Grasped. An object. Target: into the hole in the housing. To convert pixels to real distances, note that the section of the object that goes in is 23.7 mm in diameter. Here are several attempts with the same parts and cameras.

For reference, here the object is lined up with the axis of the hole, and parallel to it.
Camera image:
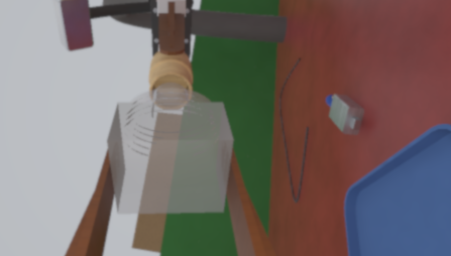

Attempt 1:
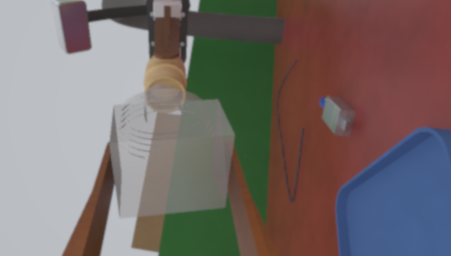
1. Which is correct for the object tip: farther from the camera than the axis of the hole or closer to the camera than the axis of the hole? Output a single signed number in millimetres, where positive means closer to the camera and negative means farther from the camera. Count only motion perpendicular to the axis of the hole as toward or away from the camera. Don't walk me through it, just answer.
4.5
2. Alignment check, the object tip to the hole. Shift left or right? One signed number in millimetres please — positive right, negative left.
2.5

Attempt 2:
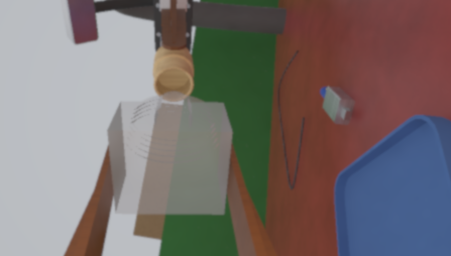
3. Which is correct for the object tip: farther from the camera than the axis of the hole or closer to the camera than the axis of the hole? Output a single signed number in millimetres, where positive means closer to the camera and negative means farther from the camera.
-2.5
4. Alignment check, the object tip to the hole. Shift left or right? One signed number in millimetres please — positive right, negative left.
0.0

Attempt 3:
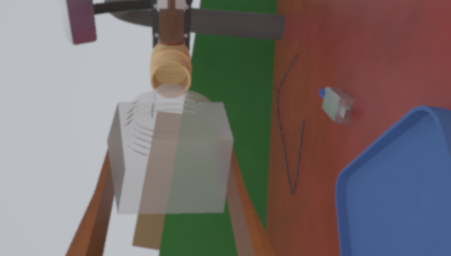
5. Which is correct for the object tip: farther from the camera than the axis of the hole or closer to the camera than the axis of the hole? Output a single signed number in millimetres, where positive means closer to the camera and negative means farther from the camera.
-0.3
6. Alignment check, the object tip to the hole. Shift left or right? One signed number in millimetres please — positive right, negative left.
0.0

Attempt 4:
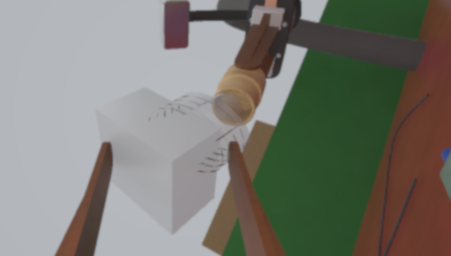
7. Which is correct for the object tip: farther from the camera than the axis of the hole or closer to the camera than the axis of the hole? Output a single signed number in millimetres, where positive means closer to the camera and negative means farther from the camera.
5.0

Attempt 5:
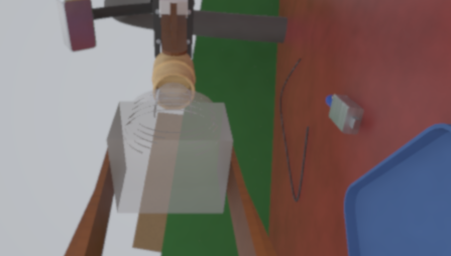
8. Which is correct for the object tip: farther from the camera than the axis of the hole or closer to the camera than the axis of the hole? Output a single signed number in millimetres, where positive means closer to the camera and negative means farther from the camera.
2.2
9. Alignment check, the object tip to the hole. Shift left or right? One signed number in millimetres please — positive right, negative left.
0.4

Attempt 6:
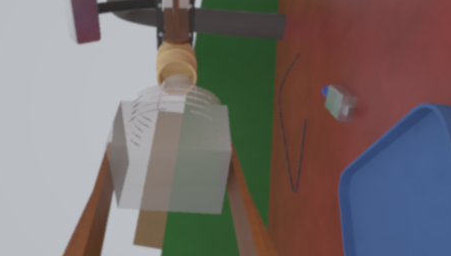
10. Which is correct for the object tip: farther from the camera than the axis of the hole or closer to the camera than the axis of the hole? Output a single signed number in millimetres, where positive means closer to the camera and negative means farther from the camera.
5.7
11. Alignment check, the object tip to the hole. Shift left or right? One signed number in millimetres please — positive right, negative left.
-1.1

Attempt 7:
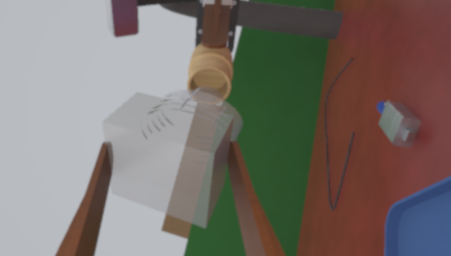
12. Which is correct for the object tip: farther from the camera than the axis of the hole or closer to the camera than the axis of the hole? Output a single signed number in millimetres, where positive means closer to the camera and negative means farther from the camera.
-5.6
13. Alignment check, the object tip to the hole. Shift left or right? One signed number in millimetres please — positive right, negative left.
-0.8
